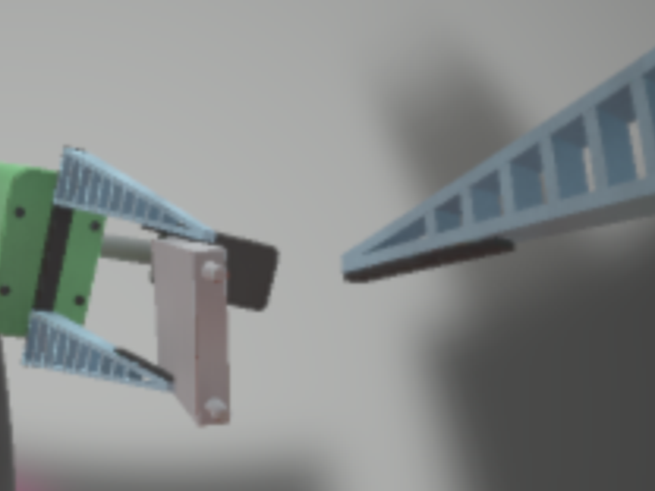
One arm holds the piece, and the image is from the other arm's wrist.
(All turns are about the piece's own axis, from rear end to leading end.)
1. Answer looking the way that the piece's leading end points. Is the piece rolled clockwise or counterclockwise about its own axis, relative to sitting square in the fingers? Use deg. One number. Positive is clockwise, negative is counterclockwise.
16
